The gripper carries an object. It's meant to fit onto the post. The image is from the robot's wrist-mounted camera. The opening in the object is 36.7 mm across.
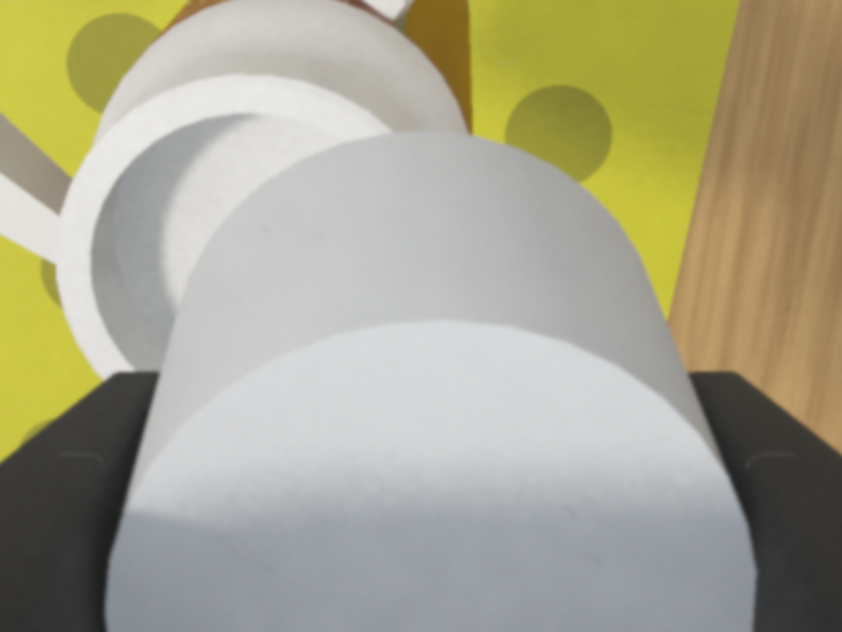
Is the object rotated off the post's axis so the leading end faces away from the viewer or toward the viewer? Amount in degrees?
toward, 3°
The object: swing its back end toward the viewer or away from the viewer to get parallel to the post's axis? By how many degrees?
toward, 3°
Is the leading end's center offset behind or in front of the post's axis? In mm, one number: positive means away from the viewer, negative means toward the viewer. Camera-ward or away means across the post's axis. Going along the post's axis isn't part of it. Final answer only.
0.8
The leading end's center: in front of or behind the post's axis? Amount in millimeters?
behind, 0.8 mm
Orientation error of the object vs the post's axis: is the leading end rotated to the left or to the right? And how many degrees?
left, 4°
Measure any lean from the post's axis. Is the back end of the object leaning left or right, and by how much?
Right, 4°
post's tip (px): (252, 270)
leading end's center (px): (418, 359)
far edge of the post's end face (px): (220, 443)
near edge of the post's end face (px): (287, 89)
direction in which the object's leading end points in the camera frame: [-0.03, -0.25, 0.97]
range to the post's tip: 13.6 cm
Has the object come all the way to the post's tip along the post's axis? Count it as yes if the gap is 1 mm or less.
no
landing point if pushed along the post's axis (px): (421, 312)
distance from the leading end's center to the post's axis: 15.7 mm
